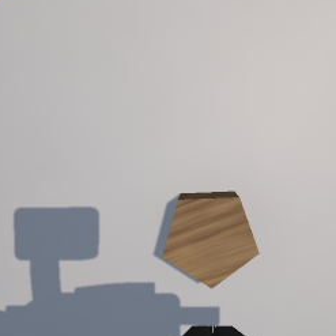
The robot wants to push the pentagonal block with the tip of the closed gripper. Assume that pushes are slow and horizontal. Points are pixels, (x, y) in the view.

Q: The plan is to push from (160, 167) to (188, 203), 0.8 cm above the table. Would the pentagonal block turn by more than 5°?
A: No.
